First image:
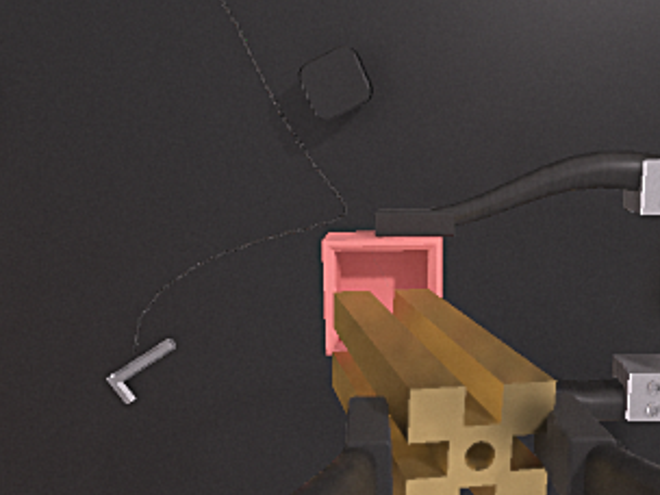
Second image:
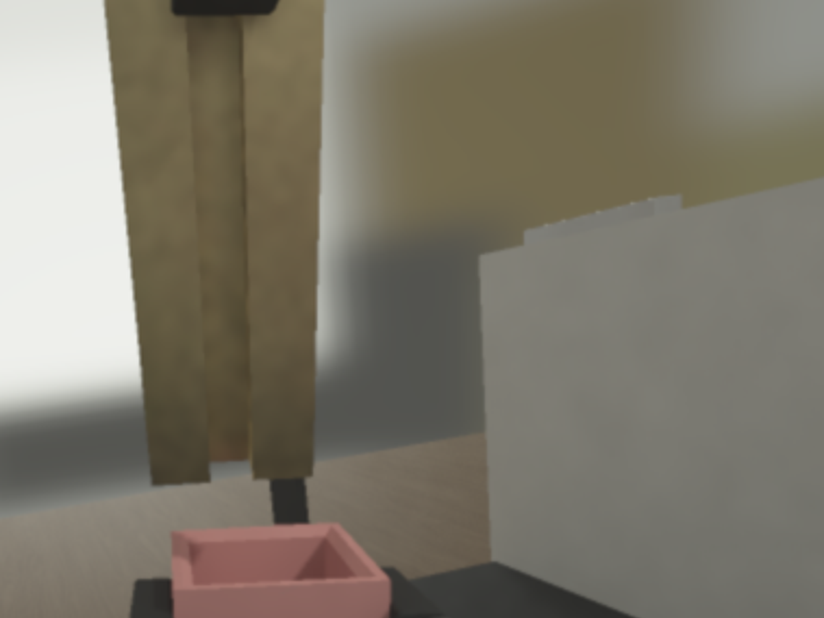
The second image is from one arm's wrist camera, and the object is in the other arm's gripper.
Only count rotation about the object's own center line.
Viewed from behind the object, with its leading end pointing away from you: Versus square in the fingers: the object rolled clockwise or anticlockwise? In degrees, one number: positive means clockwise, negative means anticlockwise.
2.5

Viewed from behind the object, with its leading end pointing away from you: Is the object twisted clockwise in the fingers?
Yes
